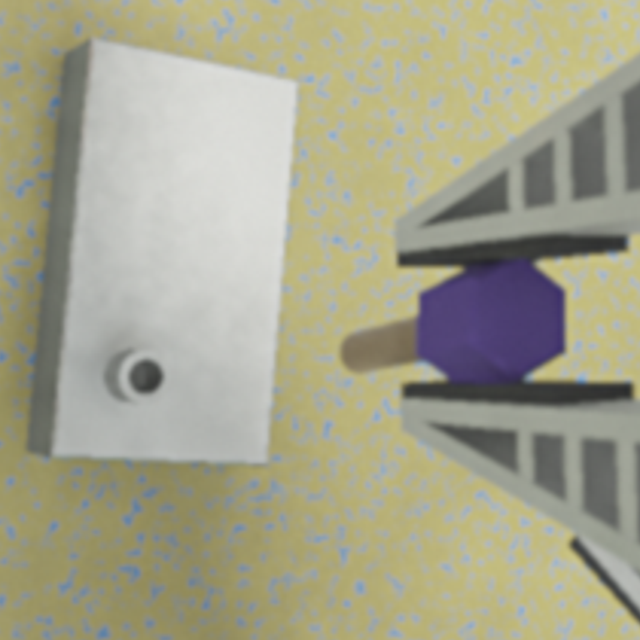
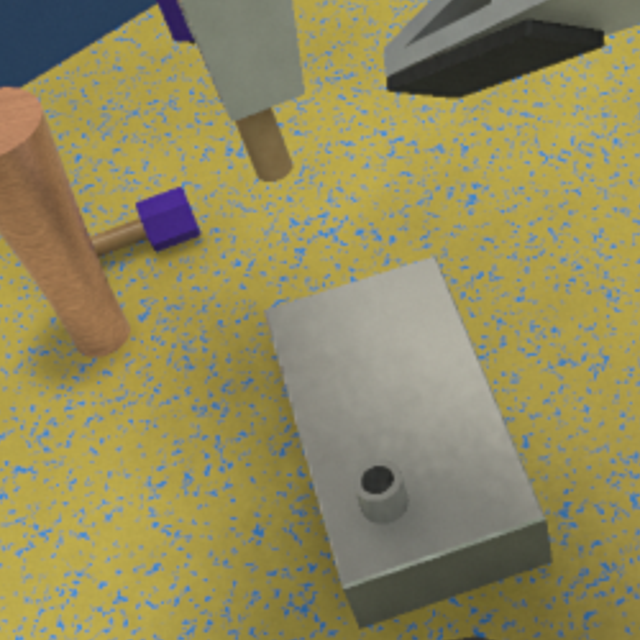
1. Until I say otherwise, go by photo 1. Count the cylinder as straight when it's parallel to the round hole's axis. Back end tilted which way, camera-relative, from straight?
Toward the camera.

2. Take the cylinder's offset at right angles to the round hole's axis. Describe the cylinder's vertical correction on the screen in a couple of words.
Move it down

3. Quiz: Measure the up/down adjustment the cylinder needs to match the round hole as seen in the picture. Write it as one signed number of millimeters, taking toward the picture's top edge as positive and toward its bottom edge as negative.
-3.5 mm

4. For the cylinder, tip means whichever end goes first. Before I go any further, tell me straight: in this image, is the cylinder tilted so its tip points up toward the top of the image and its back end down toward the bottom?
No

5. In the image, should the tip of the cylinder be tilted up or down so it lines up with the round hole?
up

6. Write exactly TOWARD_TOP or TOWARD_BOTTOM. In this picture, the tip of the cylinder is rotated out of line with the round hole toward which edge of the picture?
TOWARD_BOTTOM
